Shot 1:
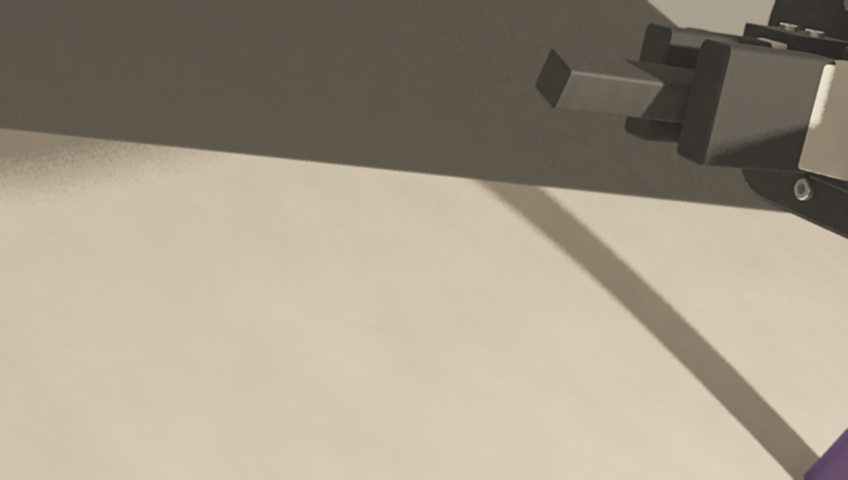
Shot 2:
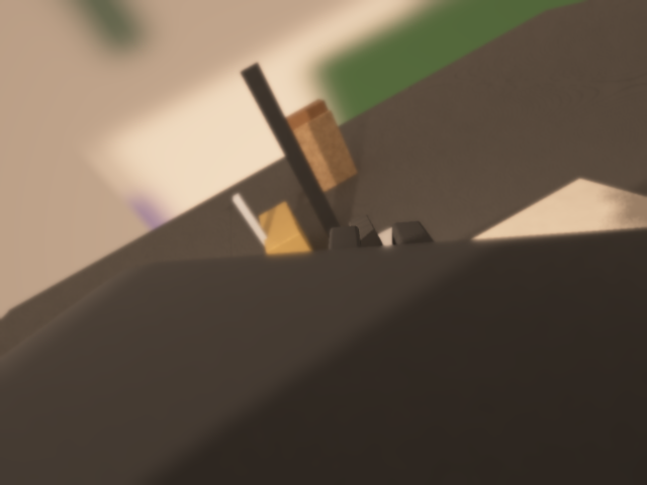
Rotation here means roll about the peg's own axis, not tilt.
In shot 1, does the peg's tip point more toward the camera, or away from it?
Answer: toward
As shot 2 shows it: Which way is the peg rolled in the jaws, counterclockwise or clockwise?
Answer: counterclockwise
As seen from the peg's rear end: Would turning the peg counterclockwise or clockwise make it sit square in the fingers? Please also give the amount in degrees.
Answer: clockwise, 20 deg
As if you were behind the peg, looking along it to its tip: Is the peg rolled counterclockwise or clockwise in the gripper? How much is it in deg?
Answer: counterclockwise, 20 deg
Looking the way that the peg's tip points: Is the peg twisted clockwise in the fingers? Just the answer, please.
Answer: no
